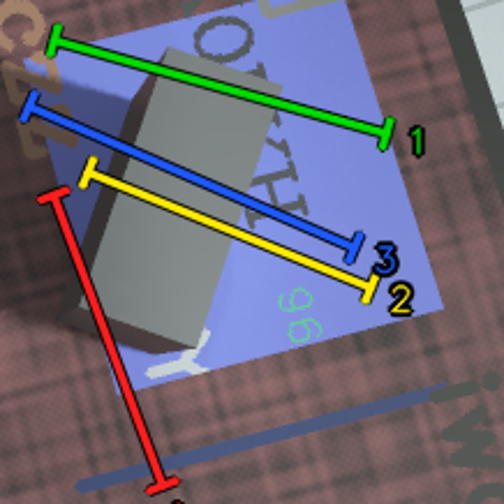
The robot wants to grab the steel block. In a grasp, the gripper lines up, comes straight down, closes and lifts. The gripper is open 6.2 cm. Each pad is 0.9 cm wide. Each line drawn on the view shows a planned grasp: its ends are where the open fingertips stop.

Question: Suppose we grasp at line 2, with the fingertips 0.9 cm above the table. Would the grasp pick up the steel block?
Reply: Yes
